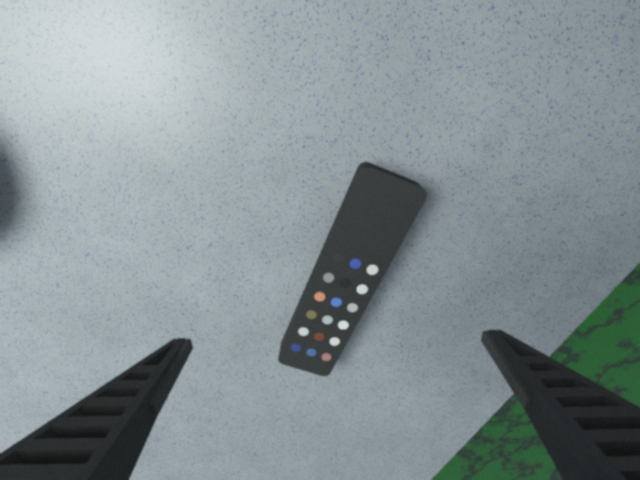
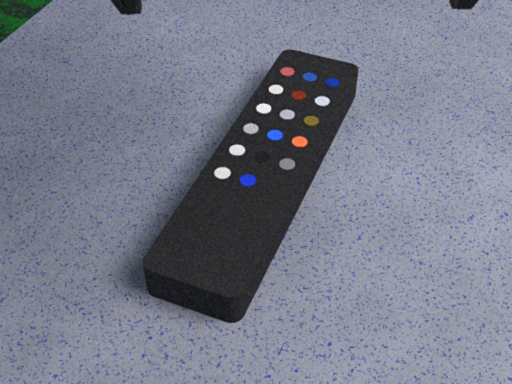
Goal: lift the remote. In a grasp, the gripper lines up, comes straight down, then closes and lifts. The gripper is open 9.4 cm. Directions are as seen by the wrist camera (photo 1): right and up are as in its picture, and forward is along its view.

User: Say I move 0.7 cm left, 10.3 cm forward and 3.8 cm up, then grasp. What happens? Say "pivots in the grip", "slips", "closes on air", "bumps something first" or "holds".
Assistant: bumps something first

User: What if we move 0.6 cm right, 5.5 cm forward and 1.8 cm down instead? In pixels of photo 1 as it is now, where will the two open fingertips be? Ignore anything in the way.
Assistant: (247, 343) and (436, 338)

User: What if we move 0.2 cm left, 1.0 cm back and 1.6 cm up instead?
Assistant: (172, 300) and (489, 290)

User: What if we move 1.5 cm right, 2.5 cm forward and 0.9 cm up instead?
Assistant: (253, 300) and (486, 293)

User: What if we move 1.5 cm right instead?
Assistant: (239, 342) and (528, 335)
